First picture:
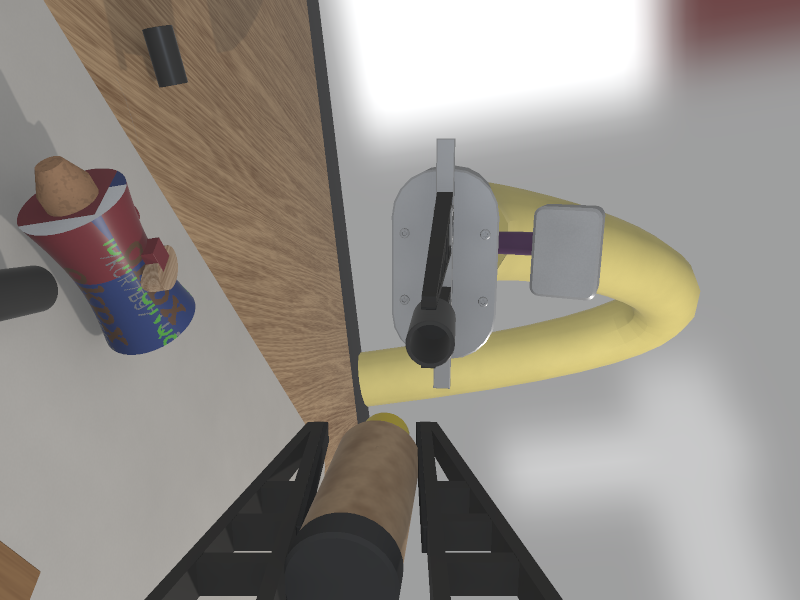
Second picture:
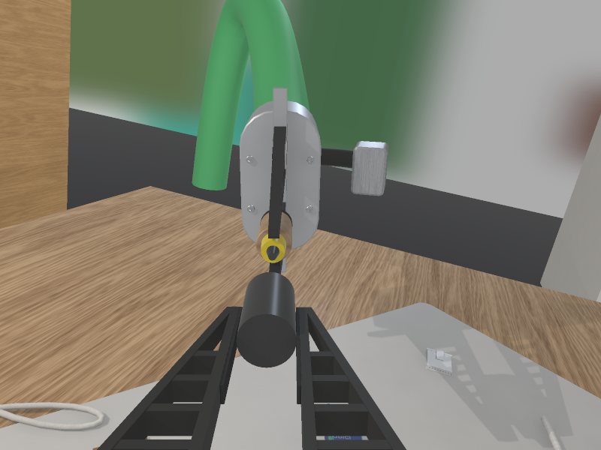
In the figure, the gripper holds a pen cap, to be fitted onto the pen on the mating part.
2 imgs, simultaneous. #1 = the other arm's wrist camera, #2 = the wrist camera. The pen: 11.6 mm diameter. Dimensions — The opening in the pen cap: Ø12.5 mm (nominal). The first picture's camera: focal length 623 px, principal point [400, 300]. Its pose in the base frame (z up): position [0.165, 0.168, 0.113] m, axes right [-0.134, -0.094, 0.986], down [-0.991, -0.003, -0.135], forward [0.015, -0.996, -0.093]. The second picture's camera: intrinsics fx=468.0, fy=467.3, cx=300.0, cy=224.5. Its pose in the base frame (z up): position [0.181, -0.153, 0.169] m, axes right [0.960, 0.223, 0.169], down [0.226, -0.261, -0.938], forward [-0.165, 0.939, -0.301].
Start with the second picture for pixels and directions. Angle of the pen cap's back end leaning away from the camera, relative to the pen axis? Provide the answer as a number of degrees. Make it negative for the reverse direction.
+1

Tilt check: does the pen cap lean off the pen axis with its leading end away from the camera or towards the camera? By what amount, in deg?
1° towards

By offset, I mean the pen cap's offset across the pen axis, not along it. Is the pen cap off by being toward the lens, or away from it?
Toward the lens, 5.7 mm.

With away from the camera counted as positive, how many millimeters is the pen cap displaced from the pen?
-5.7 mm
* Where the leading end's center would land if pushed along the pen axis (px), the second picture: [275, 244]
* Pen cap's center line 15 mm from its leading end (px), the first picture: [432, 329]
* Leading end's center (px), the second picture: [270, 294]

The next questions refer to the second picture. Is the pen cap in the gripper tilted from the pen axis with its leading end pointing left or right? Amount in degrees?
1° left
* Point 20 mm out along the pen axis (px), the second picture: [270, 273]
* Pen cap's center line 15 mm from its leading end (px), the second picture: [268, 316]

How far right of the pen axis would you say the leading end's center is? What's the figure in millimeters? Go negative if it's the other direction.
+0.9

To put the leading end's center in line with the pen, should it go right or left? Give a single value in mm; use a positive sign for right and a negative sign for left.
-0.9
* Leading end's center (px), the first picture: [429, 344]
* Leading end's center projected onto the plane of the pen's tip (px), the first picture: [414, 416]
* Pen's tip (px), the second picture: [272, 256]
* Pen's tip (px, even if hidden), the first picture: [389, 421]
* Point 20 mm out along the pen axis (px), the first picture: [399, 388]

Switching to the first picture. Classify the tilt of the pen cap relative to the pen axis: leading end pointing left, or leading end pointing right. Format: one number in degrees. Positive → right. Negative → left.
+1
